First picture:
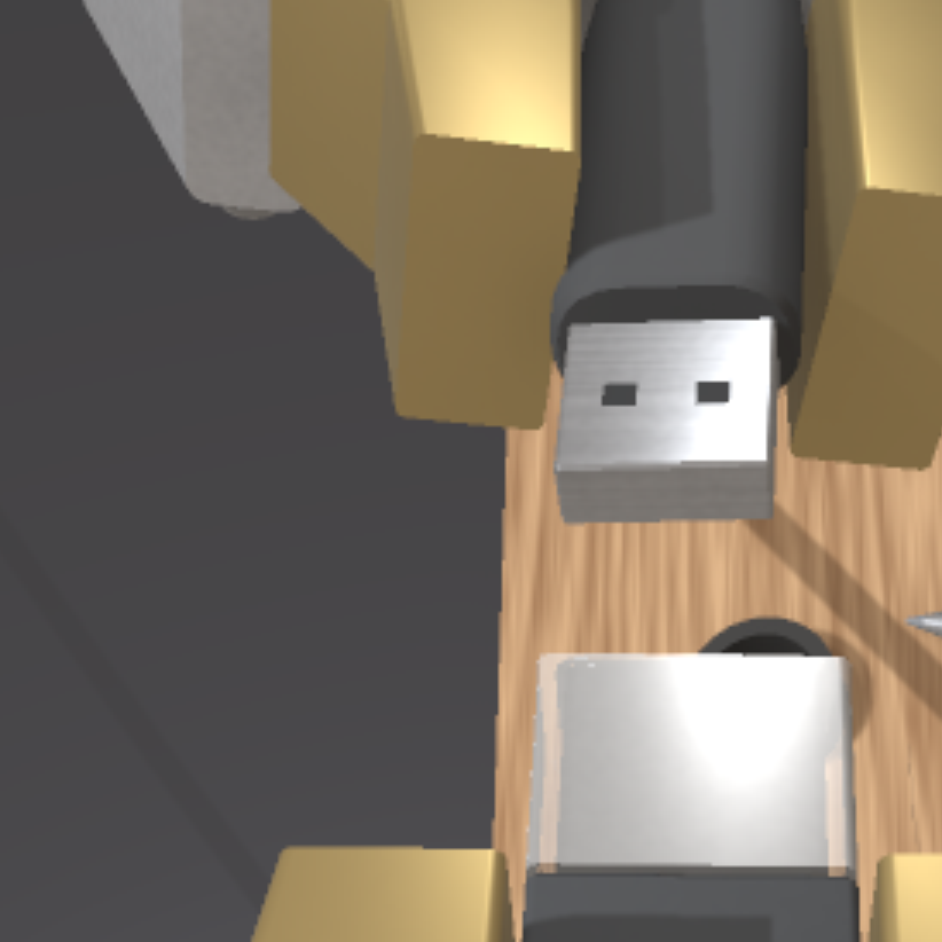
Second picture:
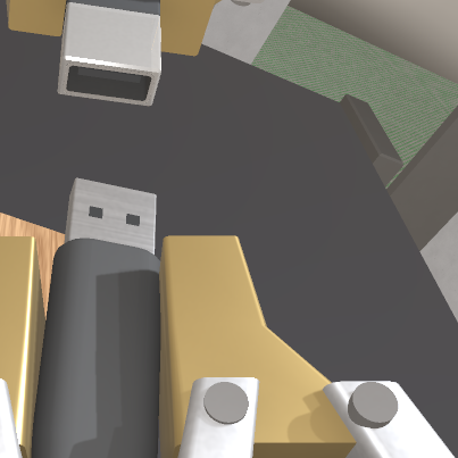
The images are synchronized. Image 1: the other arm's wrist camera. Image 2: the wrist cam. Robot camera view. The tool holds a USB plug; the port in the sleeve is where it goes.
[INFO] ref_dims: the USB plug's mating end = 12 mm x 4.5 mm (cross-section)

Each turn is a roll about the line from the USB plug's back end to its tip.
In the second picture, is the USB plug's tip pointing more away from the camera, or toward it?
away
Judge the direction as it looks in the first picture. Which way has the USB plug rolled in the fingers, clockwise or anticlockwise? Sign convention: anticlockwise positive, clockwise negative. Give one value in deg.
13
